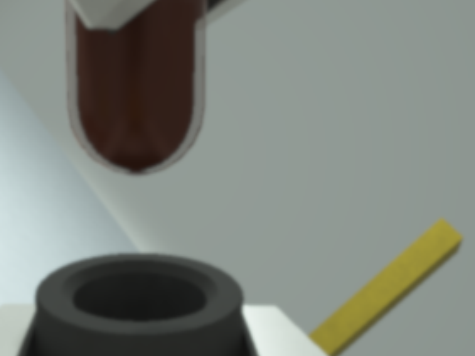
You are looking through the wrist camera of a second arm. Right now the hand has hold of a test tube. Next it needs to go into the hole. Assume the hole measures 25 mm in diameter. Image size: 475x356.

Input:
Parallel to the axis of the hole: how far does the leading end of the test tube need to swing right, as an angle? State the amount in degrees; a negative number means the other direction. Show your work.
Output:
Leading end at (136, 173)
20 mm back along its center line: (135, 58)
If it were straight, that would be at (137, 58)
The difference has a component of 2.3 px left
At about 5.88 px/mm, that's 2.3 / 5.88 = 0.4 mm
Its rear end leans asin(0.4 / 20) = 1° that way, so its leading end points right
Answer: -1
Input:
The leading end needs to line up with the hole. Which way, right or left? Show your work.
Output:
Leading end at (136, 173), hole at (139, 287)
Gap along the axis ≈ 22.0 mm
Pushed straight in, it lands at (134, 291)
Its miss has a component of 5.1 px left
Scale that way ≈ 5.45 px/mm
Offset = 5.1 / 5.45 = 0.9 mm
Answer: Right
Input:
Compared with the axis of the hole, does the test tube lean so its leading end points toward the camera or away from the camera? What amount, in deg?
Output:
Toward, 2°
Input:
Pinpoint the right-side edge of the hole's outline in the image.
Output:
(207, 287)
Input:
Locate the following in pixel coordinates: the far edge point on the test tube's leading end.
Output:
(136, 171)
